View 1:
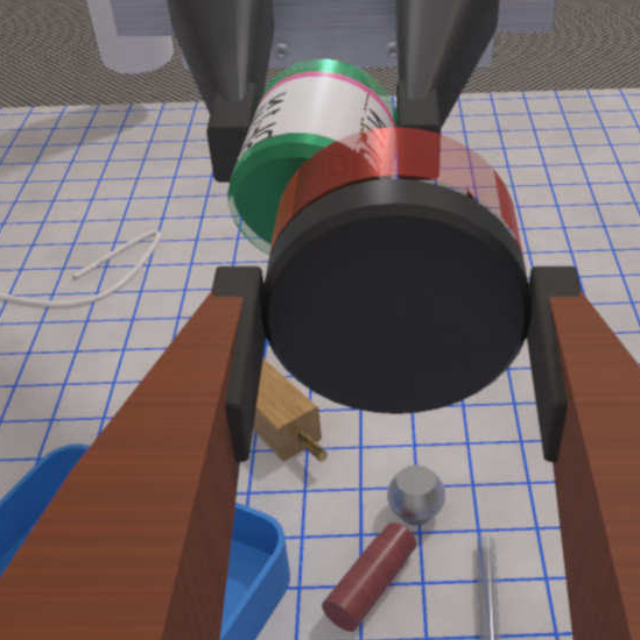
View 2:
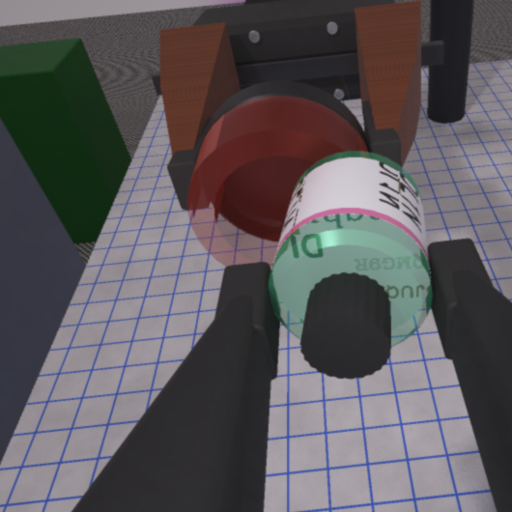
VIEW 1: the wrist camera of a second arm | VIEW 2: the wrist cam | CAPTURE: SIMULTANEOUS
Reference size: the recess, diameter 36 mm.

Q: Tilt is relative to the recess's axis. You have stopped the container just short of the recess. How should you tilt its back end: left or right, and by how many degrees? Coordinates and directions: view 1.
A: Left, 5°
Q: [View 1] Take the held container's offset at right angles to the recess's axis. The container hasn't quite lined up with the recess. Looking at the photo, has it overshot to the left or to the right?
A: It has overshot to the left.
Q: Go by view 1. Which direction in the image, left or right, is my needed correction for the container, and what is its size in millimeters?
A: Right, 19.2 mm
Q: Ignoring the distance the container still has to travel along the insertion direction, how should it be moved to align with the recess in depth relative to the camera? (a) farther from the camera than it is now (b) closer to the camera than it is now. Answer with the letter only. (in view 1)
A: a
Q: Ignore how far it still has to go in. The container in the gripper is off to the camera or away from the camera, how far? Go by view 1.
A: To the camera, 1.2 mm.
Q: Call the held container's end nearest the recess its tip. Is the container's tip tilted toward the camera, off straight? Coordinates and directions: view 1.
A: No.
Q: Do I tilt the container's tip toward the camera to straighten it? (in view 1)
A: Yes.
